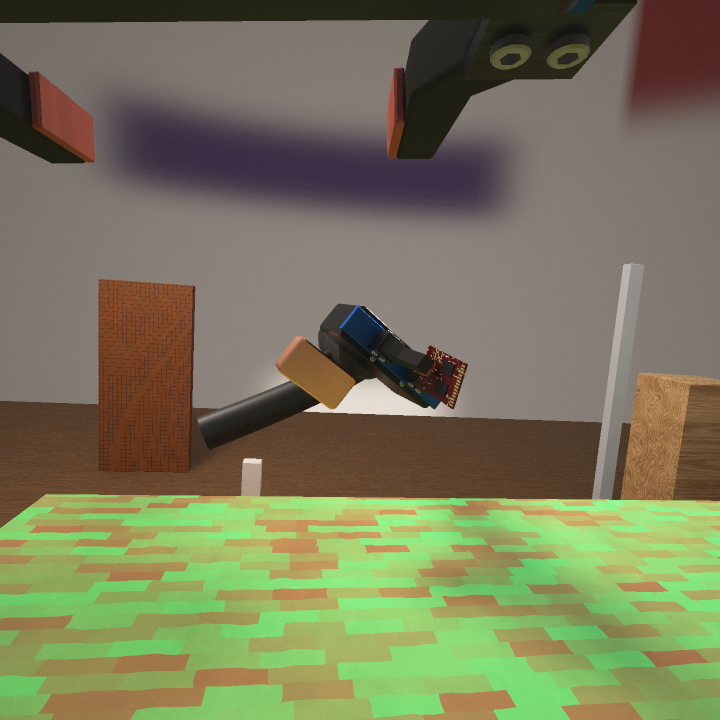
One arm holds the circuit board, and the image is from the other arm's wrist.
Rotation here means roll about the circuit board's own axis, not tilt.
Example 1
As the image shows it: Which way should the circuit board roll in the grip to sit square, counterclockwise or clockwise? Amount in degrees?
clockwise, 28°
